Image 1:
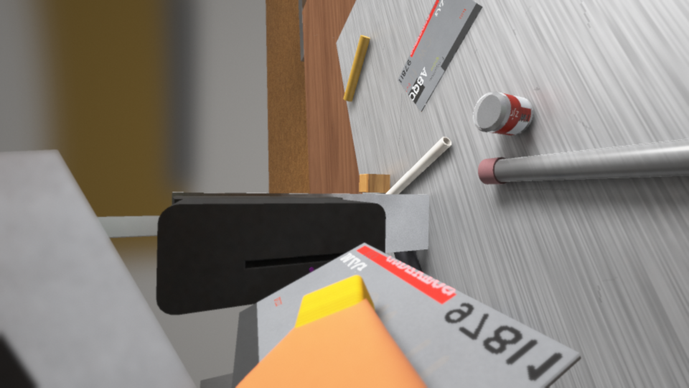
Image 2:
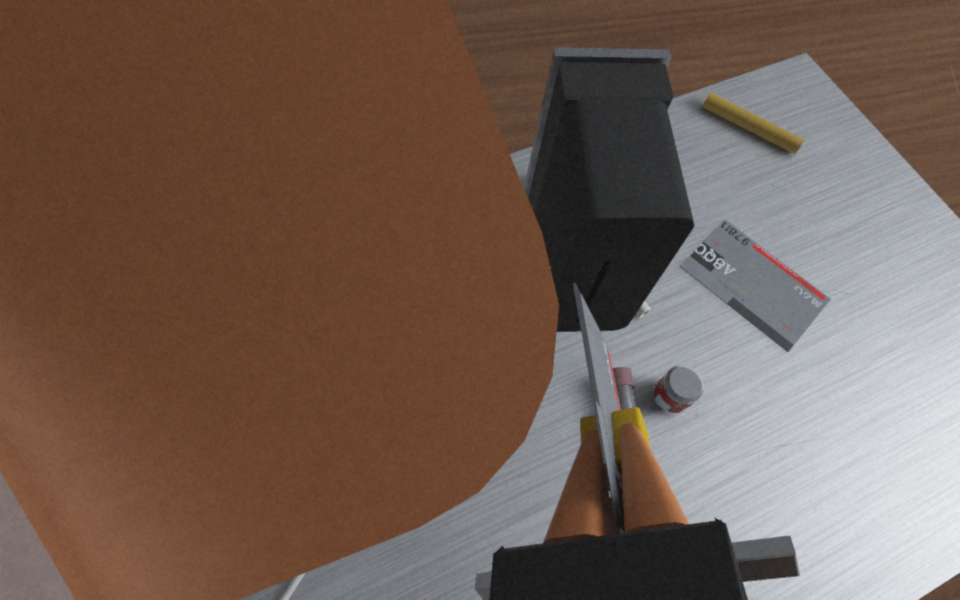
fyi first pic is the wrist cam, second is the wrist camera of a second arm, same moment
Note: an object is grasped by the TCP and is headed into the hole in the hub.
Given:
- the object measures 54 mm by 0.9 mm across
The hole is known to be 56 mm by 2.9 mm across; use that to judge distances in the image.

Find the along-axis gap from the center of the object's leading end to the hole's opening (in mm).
13.3 mm
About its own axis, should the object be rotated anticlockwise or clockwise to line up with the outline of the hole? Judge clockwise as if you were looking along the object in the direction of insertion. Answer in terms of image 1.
clockwise
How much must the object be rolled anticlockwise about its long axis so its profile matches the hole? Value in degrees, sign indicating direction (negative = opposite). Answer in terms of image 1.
-26
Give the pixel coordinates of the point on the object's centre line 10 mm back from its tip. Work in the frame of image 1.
(310, 284)
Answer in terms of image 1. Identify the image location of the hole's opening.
(311, 259)
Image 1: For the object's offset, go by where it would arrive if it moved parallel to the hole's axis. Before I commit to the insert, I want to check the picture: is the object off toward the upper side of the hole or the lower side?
It's off toward the lower side in the picture.
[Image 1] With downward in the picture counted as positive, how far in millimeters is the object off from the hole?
+3.0 mm
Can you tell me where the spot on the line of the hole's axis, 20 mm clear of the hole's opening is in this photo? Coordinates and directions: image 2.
(598, 339)
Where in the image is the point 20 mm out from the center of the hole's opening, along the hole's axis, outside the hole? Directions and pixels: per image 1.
(328, 270)
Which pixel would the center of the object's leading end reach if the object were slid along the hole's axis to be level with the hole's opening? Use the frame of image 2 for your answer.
(587, 288)
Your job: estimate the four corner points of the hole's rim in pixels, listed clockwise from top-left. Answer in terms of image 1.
(245, 261), (367, 251), (367, 257), (245, 268)
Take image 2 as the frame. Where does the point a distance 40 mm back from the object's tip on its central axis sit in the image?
(609, 409)
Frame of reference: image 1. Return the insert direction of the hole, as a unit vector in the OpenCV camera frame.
[-0.42, -0.01, 0.91]
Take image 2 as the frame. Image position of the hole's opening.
(591, 295)
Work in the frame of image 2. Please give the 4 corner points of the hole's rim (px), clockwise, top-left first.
(604, 262), (612, 262), (581, 322), (575, 322)
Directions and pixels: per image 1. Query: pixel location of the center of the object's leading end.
(306, 276)
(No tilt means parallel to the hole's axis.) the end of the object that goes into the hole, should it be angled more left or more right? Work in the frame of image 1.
left
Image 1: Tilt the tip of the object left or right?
Left
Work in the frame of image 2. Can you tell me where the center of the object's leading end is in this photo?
(592, 317)
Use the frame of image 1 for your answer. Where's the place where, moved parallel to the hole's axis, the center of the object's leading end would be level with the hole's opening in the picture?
(297, 267)
